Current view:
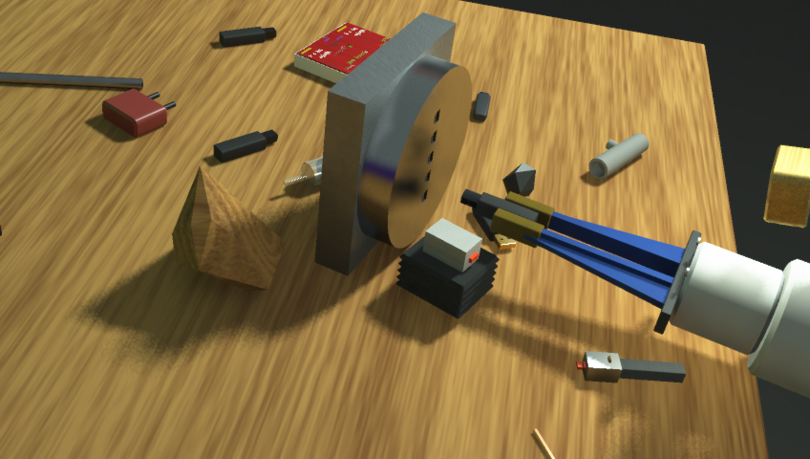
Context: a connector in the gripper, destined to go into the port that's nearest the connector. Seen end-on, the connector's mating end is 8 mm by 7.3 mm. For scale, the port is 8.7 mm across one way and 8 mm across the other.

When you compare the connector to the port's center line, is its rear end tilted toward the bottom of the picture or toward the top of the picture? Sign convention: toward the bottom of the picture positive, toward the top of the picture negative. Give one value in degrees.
+1
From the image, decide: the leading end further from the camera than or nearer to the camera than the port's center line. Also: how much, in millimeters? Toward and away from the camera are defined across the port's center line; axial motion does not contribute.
Can't tell exactly from this view: probably between 11.0 mm nearer and 0.0 mm. A closer look or another angle would help.
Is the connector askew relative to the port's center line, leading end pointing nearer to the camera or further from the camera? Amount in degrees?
2° nearer
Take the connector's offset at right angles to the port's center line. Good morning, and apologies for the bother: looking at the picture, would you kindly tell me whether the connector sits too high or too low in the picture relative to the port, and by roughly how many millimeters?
Too low, by 3.3 mm
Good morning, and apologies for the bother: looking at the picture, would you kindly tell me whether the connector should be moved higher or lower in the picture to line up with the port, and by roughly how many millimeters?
Higher, by 3.3 mm
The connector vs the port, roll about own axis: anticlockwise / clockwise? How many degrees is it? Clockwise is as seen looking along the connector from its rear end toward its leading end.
Can't tell exactly from this view: somewhere between 3° anticlockwise and 42° anticlockwise. A closer look or another angle would help.
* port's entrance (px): (427, 177)
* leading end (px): (462, 196)
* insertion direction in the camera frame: [-0.89, -0.35, 0.29]
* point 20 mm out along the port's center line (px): (454, 187)
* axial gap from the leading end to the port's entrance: 27.9 mm
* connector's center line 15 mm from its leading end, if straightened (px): (483, 204)
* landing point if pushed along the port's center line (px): (424, 181)
